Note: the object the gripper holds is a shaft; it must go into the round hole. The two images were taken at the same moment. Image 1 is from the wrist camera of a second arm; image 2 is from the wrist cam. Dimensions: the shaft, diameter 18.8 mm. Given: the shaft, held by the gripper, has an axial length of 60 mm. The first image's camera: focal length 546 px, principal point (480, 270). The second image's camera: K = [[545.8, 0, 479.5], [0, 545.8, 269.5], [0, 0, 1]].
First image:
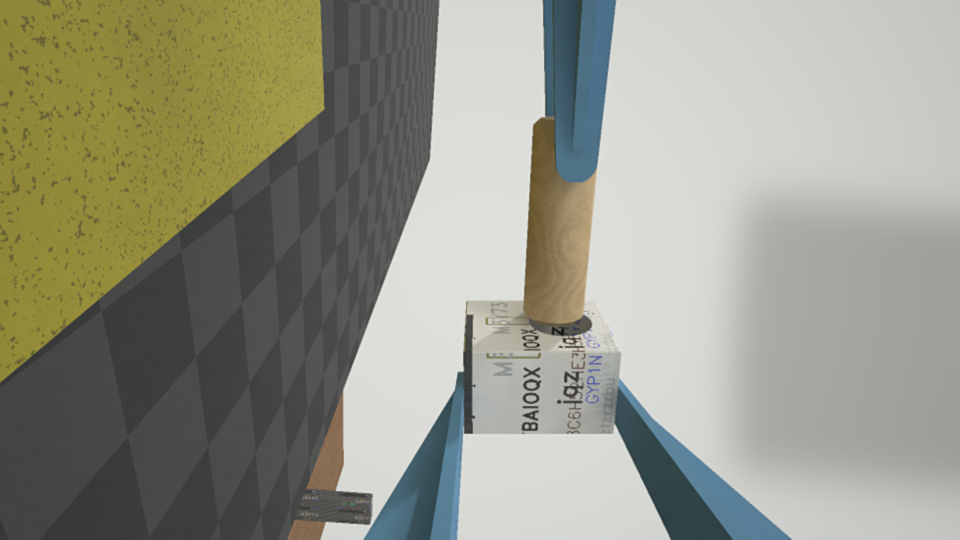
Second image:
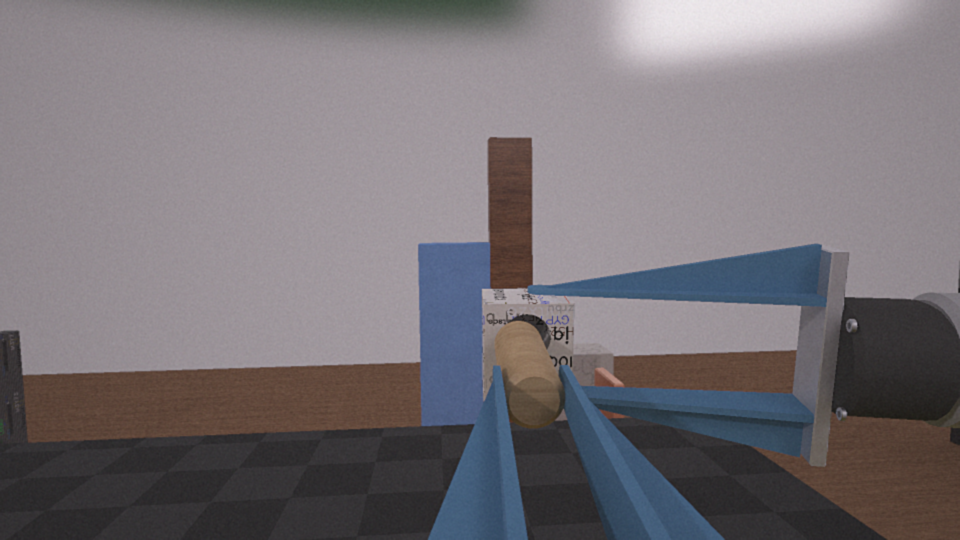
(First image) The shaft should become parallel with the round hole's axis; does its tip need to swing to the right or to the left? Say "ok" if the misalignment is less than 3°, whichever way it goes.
ok

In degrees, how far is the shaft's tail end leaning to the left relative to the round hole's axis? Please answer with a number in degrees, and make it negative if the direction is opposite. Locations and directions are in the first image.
-1

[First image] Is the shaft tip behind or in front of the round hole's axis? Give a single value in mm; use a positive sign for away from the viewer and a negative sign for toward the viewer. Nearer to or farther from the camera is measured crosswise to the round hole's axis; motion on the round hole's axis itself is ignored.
3

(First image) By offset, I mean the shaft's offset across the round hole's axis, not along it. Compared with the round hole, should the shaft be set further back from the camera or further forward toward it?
Further forward

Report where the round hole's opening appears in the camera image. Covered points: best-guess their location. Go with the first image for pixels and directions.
(560, 322)

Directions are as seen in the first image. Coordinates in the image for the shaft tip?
(552, 316)

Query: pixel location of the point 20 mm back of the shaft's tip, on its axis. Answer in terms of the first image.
(557, 255)

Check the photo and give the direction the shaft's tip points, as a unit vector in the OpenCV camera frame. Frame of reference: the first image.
[-0.02, 0.94, 0.34]

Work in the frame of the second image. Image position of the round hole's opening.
(526, 337)

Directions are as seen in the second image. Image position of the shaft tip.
(517, 342)

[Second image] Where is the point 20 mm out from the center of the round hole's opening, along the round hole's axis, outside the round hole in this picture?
(531, 353)

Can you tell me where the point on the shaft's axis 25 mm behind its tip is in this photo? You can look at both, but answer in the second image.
(523, 362)

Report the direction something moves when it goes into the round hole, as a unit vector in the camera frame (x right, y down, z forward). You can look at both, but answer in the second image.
[-0.01, -0.17, 0.99]

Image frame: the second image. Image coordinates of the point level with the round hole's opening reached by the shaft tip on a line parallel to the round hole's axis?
(517, 342)

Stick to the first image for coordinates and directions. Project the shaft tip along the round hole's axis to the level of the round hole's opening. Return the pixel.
(552, 317)

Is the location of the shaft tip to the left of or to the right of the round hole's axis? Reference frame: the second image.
left
